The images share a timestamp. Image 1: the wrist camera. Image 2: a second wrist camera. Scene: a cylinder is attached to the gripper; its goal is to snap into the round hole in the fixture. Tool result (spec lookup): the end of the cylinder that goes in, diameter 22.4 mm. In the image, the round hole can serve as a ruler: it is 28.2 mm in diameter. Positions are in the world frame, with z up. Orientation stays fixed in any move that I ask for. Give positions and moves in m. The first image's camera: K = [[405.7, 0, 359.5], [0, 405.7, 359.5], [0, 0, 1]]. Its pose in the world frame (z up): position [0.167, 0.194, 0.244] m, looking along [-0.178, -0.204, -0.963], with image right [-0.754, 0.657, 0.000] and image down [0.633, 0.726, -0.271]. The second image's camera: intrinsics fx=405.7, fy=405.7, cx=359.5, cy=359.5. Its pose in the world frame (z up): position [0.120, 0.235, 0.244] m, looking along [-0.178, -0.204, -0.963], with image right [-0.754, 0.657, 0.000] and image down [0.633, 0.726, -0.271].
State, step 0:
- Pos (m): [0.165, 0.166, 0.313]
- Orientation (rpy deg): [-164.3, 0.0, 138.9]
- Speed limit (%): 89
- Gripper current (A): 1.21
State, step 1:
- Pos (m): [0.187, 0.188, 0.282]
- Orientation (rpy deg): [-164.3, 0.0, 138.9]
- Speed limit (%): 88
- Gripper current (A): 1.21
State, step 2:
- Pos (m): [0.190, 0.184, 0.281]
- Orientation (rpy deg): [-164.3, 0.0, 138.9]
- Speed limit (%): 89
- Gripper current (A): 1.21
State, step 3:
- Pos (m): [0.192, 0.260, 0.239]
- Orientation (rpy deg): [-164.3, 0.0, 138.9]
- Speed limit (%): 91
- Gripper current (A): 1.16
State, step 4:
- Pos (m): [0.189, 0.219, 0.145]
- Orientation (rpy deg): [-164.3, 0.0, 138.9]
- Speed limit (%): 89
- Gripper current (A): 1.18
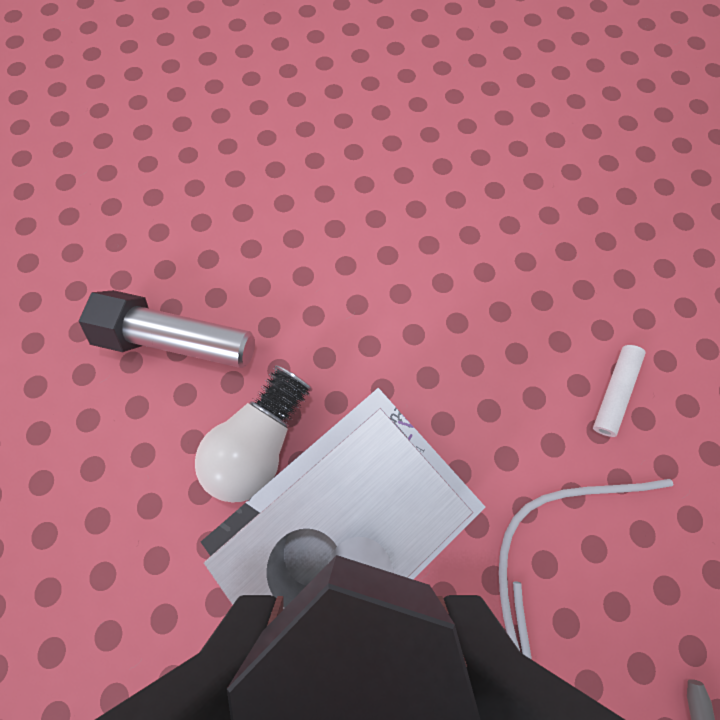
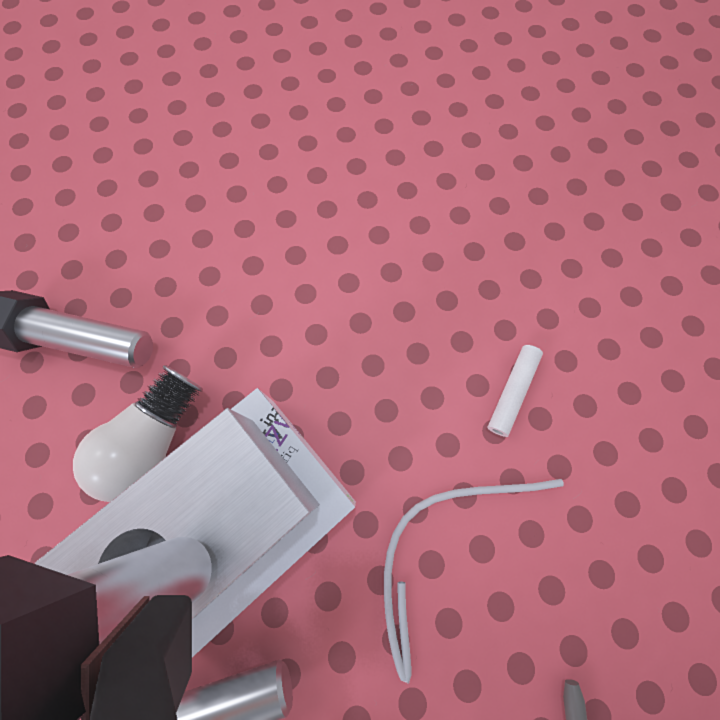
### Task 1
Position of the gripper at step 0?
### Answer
[0.165, 0.166, 0.313]
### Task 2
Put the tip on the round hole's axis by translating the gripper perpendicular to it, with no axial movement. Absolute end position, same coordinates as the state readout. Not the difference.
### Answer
[0.205, 0.207, 0.145]
